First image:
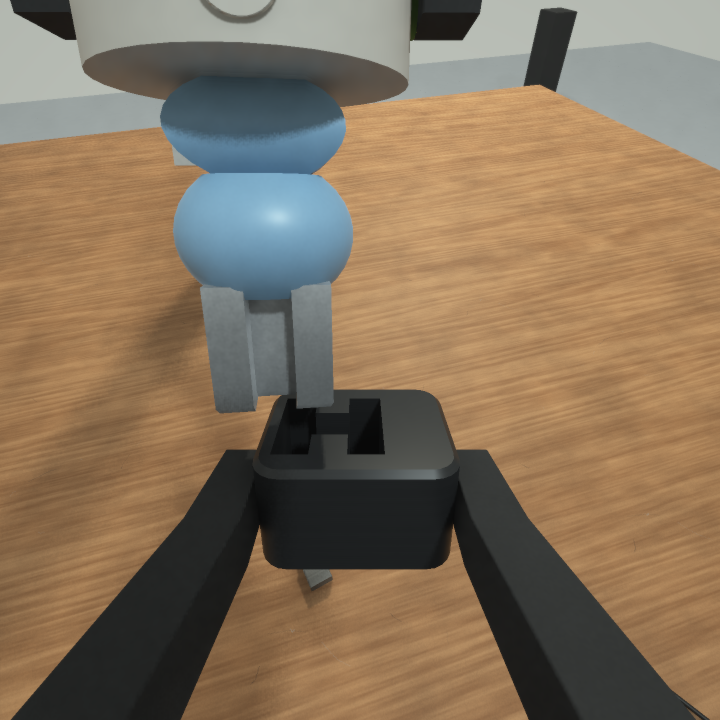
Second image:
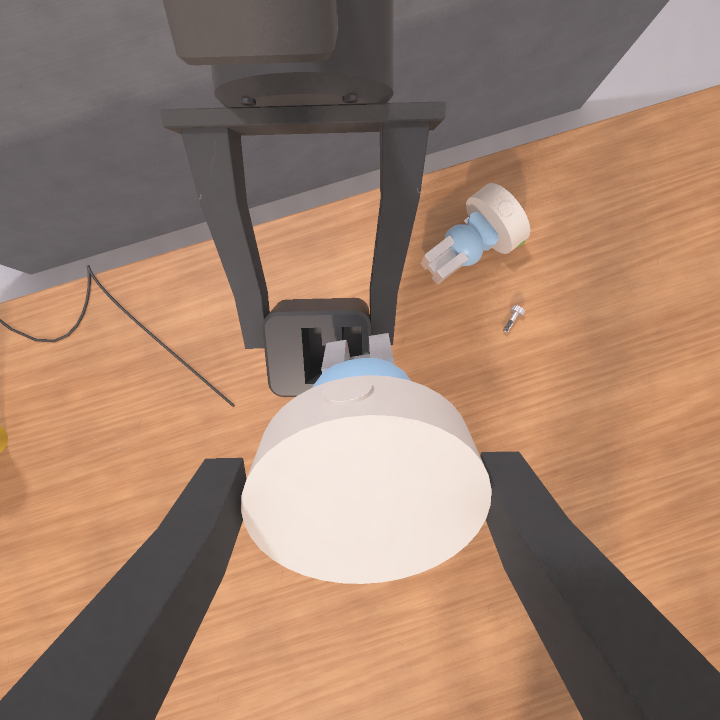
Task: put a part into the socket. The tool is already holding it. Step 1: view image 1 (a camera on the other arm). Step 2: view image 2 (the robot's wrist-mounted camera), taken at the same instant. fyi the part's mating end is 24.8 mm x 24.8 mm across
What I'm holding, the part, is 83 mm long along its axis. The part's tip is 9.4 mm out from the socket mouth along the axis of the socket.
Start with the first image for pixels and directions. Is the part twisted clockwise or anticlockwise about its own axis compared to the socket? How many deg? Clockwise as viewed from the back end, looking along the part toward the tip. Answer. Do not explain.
8.2° anticlockwise
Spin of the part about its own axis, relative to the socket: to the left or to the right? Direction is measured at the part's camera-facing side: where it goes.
right
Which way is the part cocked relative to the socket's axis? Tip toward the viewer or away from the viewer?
toward
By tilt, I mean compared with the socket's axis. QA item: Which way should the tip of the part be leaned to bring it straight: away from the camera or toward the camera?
The tip should be leaned 3.1° away from the camera.
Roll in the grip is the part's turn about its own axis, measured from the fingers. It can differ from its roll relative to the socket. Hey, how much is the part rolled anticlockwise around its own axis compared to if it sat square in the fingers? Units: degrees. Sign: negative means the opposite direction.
8.2
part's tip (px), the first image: (278, 387)
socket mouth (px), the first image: (331, 423)
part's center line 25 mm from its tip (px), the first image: (270, 284)
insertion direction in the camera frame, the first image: [0.00, 0.92, 0.40]
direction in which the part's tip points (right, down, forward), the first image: [0.00, 0.94, 0.35]
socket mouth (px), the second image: (332, 355)
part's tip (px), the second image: (362, 365)
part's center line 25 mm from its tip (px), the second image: (363, 393)
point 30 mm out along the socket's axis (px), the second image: (328, 382)
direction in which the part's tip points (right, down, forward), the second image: [0.00, -0.39, 0.92]
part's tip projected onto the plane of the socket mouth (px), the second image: (362, 357)
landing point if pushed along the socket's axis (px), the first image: (281, 421)
